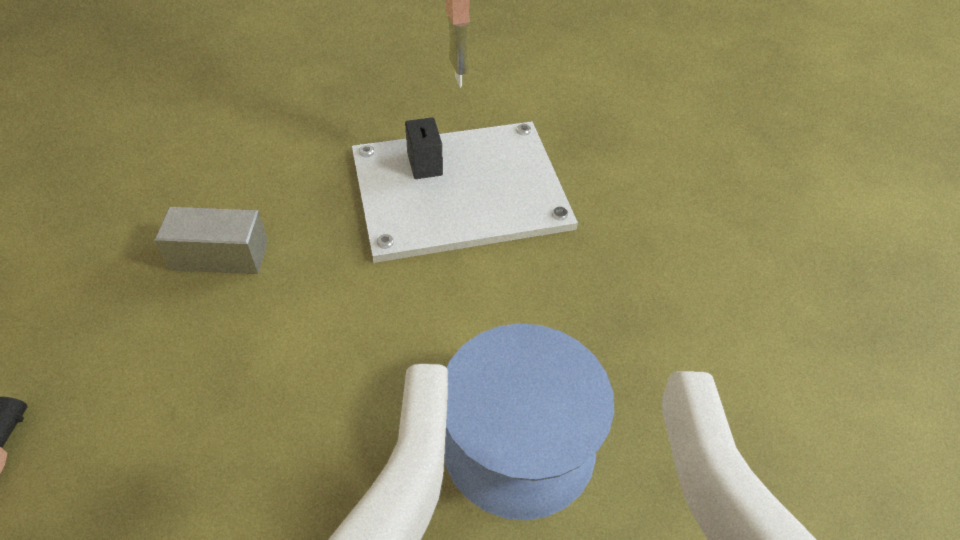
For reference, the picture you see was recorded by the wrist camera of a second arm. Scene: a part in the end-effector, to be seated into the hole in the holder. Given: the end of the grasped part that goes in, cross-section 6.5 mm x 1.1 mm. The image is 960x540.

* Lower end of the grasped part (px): (459, 82)
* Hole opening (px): (423, 132)
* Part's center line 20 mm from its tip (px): (458, 32)
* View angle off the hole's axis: 51 deg
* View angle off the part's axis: 55 deg
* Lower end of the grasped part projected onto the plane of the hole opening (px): (459, 141)
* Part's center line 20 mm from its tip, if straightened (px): (459, 32)

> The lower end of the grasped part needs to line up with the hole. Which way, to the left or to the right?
Left

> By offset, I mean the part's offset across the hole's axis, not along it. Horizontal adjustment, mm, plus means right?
-13.8 mm

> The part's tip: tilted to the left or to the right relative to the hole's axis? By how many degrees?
1 deg right

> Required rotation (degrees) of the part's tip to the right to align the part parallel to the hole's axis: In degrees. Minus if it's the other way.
-1

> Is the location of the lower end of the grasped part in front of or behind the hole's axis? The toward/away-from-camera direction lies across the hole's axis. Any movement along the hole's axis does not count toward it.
In front

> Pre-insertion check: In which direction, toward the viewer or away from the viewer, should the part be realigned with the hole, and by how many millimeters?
Away from the viewer, 5.7 mm
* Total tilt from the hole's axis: 1 deg
